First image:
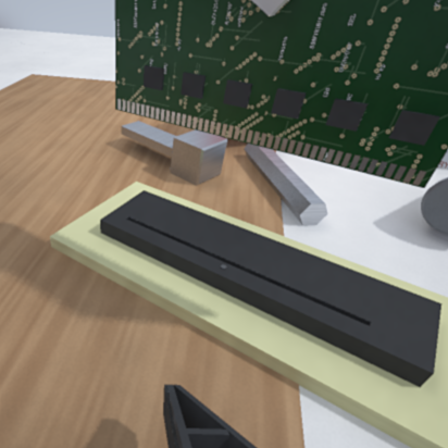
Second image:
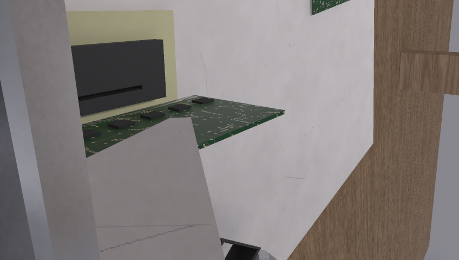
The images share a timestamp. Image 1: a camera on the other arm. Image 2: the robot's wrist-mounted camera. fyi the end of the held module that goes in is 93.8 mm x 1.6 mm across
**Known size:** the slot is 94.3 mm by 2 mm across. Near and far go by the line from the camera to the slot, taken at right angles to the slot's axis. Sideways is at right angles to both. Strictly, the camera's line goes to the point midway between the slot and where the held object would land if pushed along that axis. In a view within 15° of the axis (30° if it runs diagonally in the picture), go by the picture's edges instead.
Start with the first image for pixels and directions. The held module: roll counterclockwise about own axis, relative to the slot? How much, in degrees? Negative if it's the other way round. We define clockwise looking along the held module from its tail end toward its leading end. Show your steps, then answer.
Across its leading end, its midline runs from [122, 110] to [413, 184]
Matched to the slot, that would run from [123, 110] to [412, 185]
So it's rolled about 1° counterclockwise
So: 1
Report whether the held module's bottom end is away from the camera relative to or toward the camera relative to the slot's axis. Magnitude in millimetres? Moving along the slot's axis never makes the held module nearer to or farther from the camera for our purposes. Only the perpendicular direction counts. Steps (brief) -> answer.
The first image: leading end at [239, 140], slot at [228, 261]
The second image: leading end at [107, 119], slot at [59, 102]
Let g be the gap along the axis, d the offset away from the first image's camera, and s the offset to the right in the first image
s ≈ -5.4 mm
In the first image it looks 36.3 mm out along the axis: 0.78 g + 0.62 d + 0.02 s = 36.3
In the second image it looks 17.1 mm out along the axis: 0.49 g - 0.58 d + 0.65 s = 17.1
Solving: g = 44.8 mm, d = 2.3 mm
So: away, 2.3 mm
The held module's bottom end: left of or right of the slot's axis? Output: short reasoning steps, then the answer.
Leading end at [239, 140], slot at [228, 261]
Gap along the axis ≈ 44.6 mm
Pushed straight in, it lands at [214, 254]
Its miss has a component of 14.9 px left
Scale that way ≈ 2.76 px/mm
Offset = 14.9 / 2.76 = 5.4 mm
So: left
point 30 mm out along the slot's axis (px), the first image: [246, 190]
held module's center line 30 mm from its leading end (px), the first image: [265, 23]
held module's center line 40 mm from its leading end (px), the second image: [183, 140]
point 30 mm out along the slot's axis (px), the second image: [98, 112]
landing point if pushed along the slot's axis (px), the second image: [47, 103]
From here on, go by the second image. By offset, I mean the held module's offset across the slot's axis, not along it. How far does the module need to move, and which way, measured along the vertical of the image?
1.8 mm toward the top
